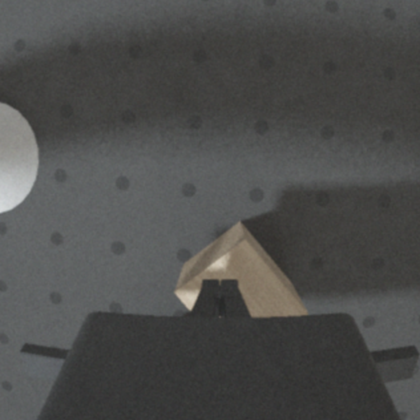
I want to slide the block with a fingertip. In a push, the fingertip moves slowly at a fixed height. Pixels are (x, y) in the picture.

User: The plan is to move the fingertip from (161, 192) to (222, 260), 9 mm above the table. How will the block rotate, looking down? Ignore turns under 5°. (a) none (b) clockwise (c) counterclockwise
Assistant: a
